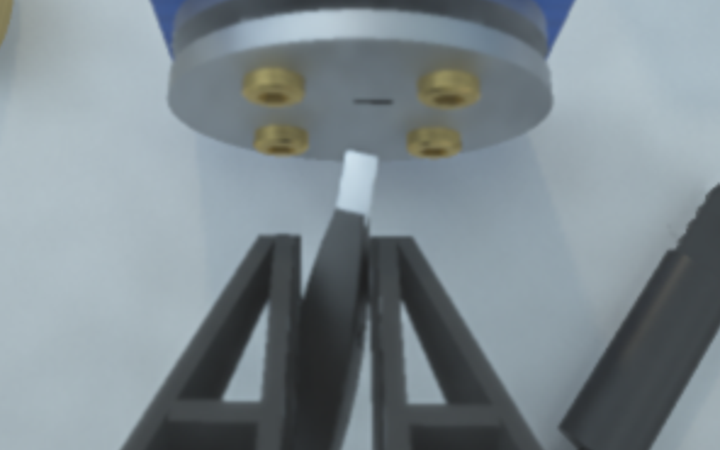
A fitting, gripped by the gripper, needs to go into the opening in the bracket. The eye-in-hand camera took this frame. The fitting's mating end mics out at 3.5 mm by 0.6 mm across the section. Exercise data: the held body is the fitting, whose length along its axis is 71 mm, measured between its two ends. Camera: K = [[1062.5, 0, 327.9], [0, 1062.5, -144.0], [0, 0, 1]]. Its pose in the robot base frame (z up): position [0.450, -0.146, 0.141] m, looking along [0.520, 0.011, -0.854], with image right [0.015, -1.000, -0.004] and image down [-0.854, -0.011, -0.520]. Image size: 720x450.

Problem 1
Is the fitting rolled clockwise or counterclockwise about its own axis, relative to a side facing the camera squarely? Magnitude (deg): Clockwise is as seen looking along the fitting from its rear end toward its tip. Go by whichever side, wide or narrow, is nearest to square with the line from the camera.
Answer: Hard to tell from this view: probably between 13° clockwise and 20° counterclockwise. I'd look again from closer, or from another side.

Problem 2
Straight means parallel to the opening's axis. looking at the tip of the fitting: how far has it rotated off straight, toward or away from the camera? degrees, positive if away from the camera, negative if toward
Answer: -19°

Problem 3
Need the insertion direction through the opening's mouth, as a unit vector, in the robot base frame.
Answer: [1.00, 0.00, 0.00]

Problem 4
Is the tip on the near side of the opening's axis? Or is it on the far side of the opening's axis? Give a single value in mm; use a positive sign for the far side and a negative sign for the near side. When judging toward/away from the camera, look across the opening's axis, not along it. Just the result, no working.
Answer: 1

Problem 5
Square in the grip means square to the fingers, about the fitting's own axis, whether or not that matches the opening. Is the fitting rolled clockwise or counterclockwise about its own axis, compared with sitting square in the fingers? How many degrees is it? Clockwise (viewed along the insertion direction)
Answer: Unclear from this view: probably between 2° clockwise and 31° counterclockwise. I'd look again from closer, or from another side.

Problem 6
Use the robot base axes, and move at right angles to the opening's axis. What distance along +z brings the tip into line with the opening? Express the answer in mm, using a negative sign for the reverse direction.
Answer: 1

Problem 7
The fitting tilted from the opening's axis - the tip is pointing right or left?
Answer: Right

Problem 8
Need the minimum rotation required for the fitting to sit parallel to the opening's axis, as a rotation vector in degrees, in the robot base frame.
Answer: [0, 19, 10]

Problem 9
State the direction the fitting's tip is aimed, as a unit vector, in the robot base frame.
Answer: [0.93, -0.18, 0.32]

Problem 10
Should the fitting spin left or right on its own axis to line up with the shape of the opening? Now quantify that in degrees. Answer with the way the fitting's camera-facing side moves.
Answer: Hard to tell from this view: probably between 10° right and 43° right. A closer look or another angle would help.

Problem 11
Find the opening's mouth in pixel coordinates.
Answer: [373, 101]

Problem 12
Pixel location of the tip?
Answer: [362, 154]

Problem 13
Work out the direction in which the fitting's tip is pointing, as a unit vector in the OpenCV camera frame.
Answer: [0.19, -0.96, 0.21]

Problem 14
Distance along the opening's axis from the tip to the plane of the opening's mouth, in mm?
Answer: 5 mm

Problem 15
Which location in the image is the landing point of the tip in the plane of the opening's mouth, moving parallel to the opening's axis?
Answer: [362, 105]
